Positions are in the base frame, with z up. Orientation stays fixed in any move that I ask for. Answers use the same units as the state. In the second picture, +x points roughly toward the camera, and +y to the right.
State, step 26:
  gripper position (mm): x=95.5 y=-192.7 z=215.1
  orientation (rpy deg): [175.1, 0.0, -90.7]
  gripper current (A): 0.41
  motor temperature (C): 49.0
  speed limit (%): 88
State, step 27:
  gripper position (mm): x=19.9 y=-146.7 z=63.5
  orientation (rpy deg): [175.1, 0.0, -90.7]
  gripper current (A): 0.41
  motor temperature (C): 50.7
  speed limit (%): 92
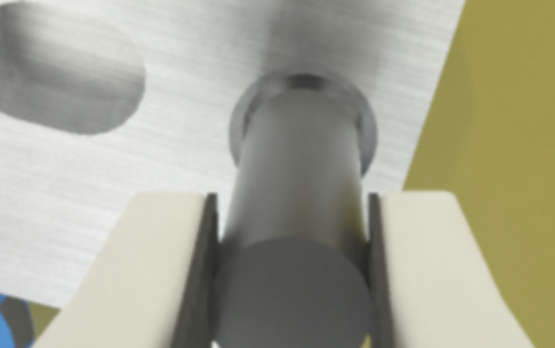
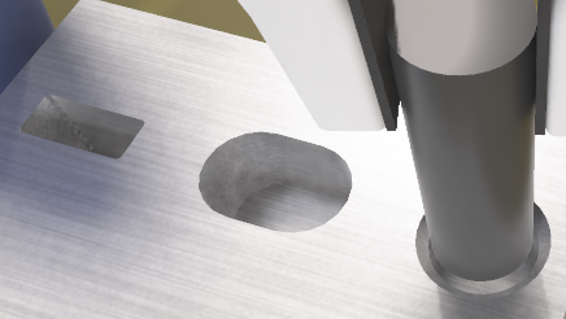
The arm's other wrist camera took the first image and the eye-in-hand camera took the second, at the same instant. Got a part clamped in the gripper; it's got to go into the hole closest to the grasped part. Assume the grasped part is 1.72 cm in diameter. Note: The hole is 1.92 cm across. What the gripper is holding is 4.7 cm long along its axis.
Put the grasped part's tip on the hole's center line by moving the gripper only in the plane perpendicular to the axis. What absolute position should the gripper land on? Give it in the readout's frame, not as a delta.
x=19.6 y=-146.6 z=63.5

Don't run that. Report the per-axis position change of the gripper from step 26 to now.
x=-75.6 y=46.0 z=-151.6
